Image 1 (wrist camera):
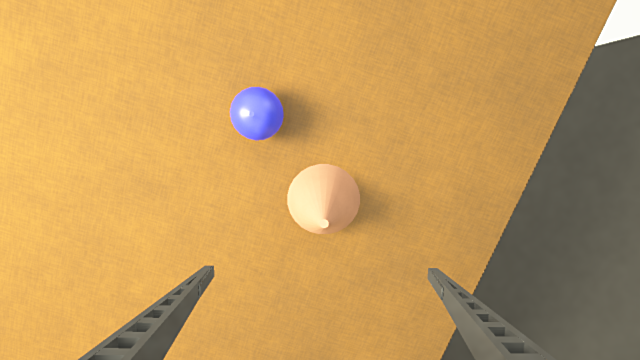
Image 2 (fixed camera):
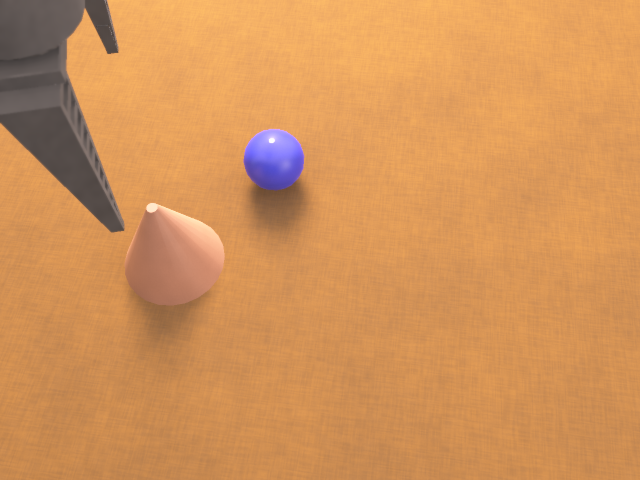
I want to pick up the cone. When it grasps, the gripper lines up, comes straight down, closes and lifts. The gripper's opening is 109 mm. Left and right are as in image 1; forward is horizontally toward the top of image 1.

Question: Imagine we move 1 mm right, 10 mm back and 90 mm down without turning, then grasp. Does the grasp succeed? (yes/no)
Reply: no

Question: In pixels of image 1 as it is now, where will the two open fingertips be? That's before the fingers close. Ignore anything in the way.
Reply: (254, 227) and (391, 229)

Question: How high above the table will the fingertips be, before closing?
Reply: 42 mm
